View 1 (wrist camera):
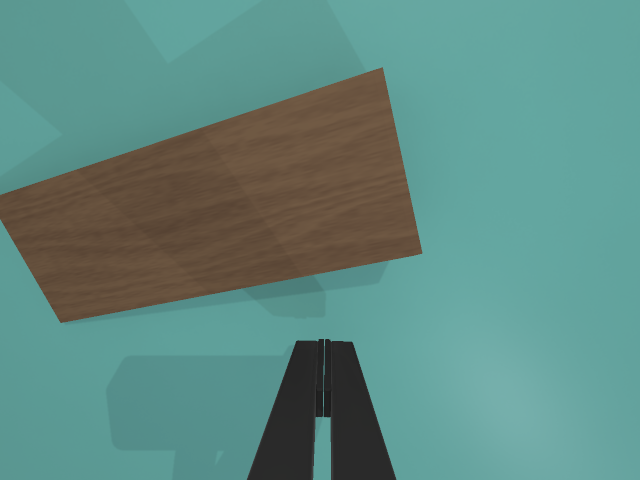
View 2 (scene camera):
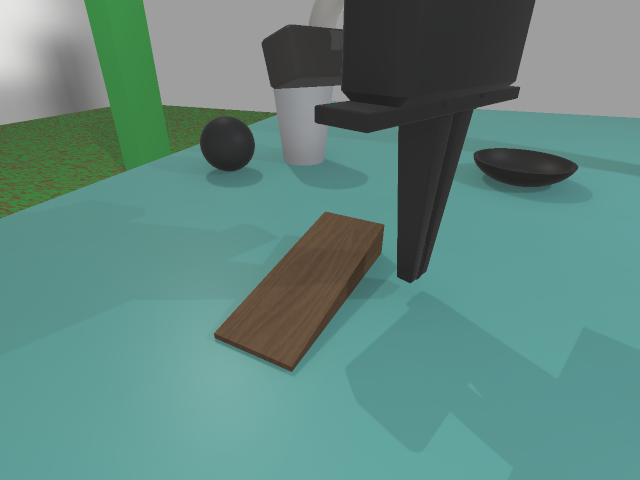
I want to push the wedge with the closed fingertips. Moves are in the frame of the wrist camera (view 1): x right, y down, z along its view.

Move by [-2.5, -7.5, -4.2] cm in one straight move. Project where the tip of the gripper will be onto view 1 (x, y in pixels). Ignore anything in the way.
[192, 16]

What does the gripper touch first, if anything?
The wedge

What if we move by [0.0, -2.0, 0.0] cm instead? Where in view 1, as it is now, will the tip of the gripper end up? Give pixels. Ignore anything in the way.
[324, 286]

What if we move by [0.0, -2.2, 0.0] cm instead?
[324, 277]

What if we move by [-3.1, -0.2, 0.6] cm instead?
[228, 339]

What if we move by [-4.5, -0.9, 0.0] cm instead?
[176, 322]
